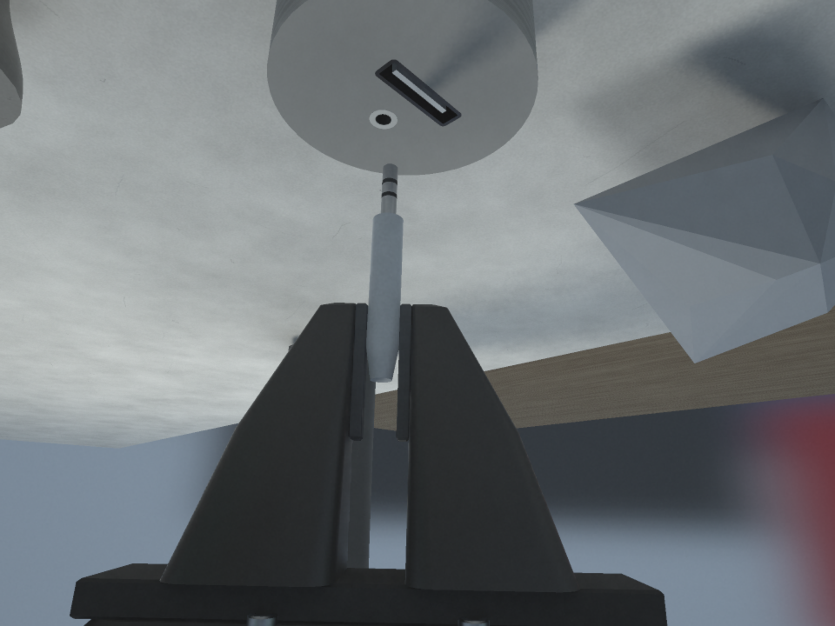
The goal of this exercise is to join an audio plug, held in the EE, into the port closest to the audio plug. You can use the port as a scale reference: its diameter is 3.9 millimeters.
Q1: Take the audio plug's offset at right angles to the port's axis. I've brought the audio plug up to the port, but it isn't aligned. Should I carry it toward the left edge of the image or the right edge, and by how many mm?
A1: The left edge, 2.2 mm
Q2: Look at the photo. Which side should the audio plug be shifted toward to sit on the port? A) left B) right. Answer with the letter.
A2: A
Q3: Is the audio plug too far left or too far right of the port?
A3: right
